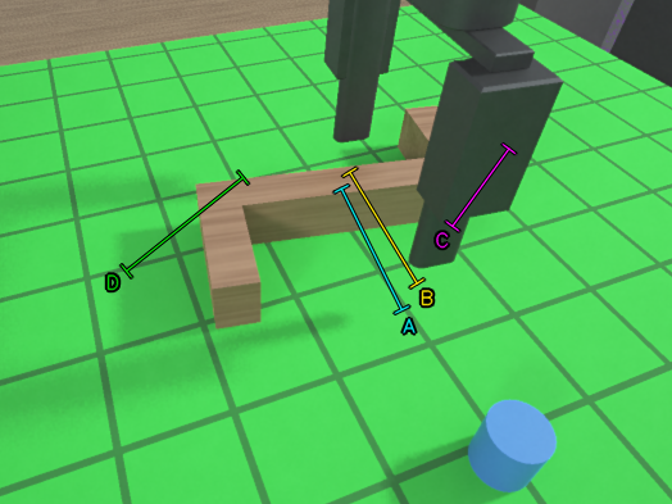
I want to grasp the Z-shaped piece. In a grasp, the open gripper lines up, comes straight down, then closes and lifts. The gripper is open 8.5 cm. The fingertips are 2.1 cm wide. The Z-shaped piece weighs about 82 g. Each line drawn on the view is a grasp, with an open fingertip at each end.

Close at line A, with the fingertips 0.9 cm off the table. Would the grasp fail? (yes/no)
no
